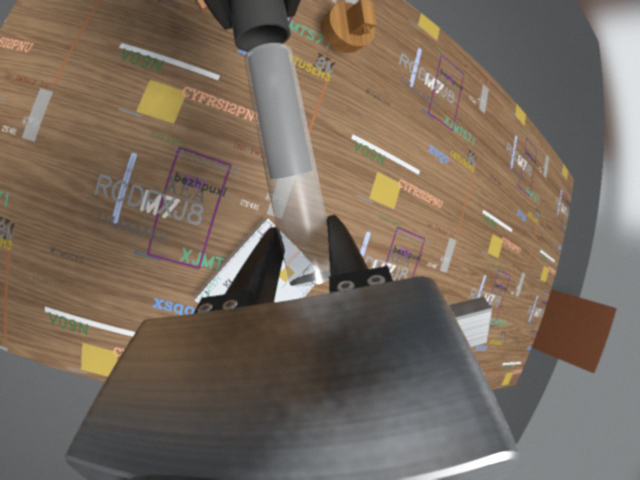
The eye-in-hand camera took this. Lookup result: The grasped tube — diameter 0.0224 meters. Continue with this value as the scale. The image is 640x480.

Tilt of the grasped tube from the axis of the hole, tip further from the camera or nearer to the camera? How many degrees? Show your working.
If it were straight, the grasped tube would be seen about 62° from end-on
It's seen about 62° from end-on
Its rear end leans 62 - 62 = 0°
=> 0°

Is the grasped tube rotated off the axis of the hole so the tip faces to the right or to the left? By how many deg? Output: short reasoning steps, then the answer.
Tip at [267, 53]
50 mm back along its center line: [286, 152]
If it were straight, that would be at [286, 152]
The difference has a component of 0.0 px to the right
At about 2.27 px/mm, that's 0.0 / 2.27 = 0.0 mm
Its rear end leans asin(0.0 / 50) = 0° that way
=> 0°

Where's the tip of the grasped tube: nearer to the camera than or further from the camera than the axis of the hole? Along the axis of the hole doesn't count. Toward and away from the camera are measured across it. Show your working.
Tip at [267, 53], hole at [262, 38]
Gap along the axis ≈ 4.5 mm
Pushed straight in, it lands at [266, 45]
Its miss has a component of 7.6 px further from the camera
Scale that way ≈ 1.01 px/mm
Offset = 7.6 / 1.01 = 7.5 mm
=> Further

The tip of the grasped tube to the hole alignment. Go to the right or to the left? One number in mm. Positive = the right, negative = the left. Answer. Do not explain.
-0.8

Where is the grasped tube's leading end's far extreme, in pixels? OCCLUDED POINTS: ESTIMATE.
[269, 62]

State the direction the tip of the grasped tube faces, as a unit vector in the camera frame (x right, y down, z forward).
[-0.20, -0.97, -0.13]
